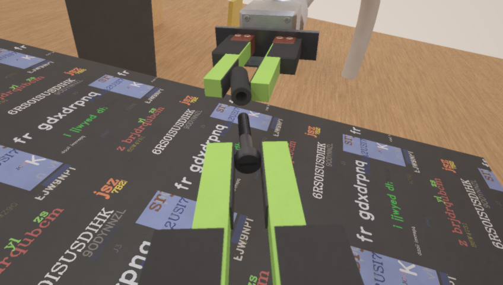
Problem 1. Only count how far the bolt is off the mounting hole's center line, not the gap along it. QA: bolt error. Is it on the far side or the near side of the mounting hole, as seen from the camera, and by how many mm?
Far side, 4.3 mm

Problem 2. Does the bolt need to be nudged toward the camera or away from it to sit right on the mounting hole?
Toward it

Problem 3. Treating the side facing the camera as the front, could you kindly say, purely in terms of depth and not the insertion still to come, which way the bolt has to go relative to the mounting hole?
Toward the front
